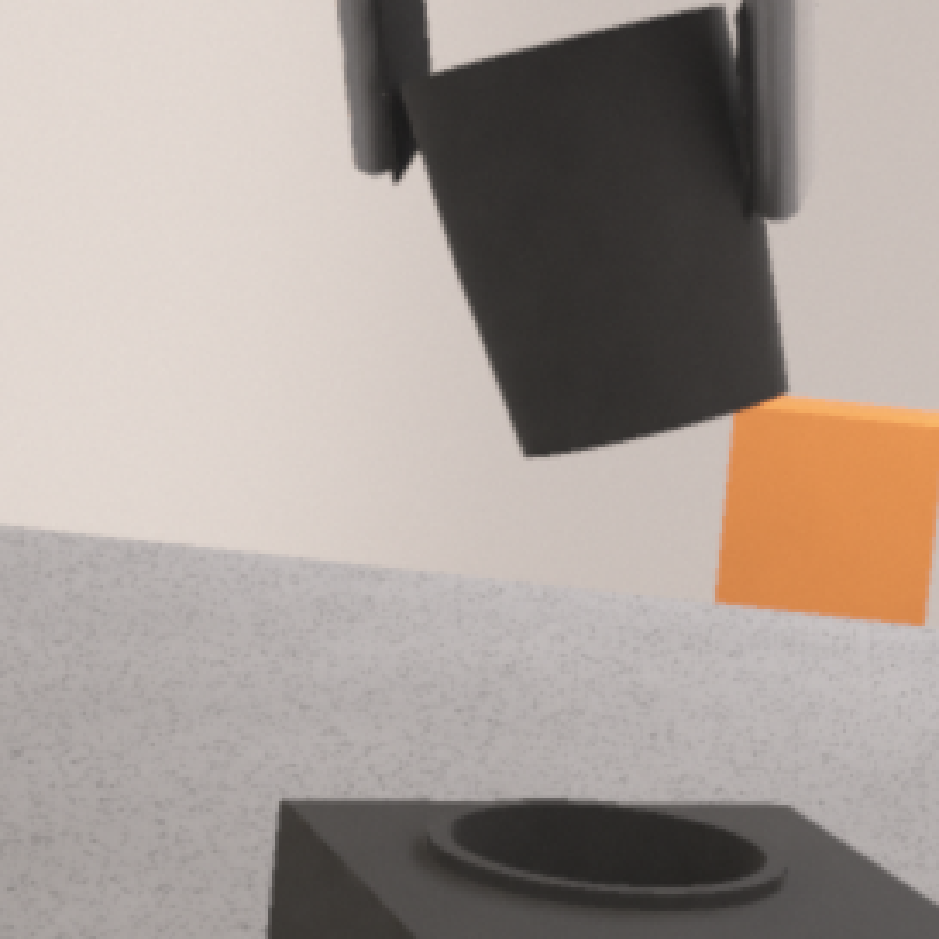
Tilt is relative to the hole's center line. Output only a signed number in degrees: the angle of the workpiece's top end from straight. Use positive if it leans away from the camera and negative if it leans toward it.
2

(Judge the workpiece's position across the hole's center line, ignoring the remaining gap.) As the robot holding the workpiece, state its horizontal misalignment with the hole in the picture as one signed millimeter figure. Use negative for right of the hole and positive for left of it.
-1 mm

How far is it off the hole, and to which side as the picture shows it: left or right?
1 mm to the right

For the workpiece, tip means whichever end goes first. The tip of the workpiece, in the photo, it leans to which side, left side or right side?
right

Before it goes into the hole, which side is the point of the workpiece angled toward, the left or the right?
It's angled toward the right.

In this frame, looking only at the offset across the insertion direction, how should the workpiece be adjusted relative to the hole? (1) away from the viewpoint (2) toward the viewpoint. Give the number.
2
